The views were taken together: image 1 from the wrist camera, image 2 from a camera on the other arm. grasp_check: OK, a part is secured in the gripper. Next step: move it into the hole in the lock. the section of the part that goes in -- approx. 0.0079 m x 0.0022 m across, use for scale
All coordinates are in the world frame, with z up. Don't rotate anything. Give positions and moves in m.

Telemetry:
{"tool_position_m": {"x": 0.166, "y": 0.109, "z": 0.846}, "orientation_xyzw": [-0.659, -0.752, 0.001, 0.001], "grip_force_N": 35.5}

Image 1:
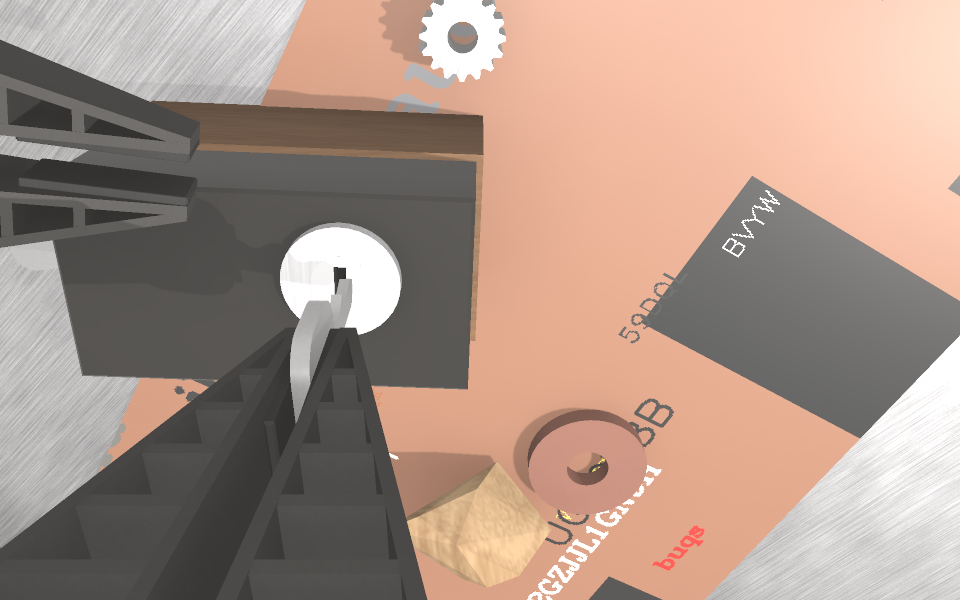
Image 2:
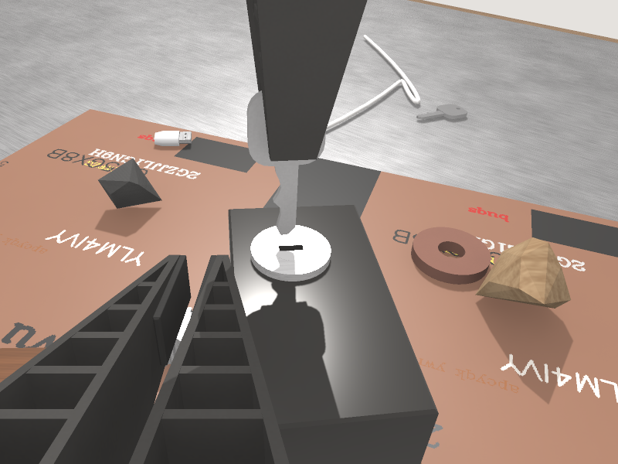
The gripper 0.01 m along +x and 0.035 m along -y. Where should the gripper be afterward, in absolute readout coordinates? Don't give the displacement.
{"x": 0.176, "y": 0.074, "z": 0.846}
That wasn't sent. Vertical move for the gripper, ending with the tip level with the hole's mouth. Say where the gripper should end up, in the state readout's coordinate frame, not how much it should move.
{"x": 0.166, "y": 0.109, "z": 0.841}
